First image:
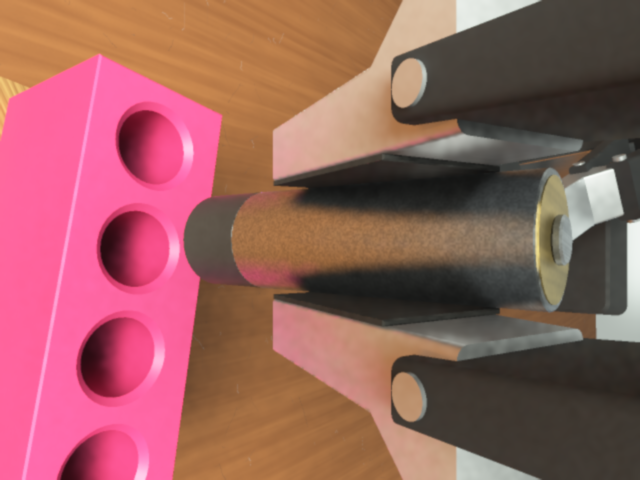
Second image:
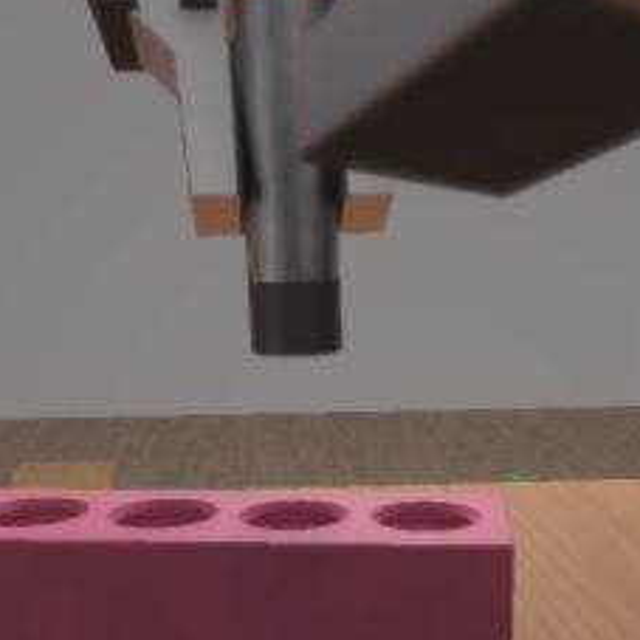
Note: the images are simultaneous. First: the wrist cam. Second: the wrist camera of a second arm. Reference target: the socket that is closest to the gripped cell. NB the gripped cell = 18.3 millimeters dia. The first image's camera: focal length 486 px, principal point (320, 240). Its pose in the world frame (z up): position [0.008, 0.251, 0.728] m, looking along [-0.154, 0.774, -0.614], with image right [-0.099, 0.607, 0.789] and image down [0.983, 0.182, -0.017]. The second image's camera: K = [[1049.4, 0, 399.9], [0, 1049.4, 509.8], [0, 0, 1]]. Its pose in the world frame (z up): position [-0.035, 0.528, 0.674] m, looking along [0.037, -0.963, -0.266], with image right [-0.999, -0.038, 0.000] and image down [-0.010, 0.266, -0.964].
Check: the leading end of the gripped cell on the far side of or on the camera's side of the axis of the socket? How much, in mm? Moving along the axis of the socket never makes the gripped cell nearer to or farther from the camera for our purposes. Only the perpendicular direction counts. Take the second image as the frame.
far side, 2.6 mm
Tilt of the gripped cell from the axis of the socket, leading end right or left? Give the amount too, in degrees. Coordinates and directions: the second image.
right, 1 deg
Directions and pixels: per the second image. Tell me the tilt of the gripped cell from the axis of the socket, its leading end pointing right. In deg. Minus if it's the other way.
1
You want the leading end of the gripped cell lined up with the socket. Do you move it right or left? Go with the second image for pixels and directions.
left
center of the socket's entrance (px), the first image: (141, 248)
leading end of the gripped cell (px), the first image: (218, 240)
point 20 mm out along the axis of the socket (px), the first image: (190, 248)
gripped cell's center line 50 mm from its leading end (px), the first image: (444, 240)
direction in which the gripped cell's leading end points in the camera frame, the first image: [-0.79, 0.00, 0.62]
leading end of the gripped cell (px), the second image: (297, 352)
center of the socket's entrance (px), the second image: (293, 514)
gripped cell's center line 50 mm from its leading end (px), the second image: (285, 85)
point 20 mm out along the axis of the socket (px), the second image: (291, 418)
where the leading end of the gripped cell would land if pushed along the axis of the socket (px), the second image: (301, 510)
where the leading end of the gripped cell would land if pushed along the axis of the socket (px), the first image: (131, 242)
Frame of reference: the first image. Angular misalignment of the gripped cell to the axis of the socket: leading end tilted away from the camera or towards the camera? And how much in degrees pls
0 deg
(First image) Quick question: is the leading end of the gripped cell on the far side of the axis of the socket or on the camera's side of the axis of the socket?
camera's side
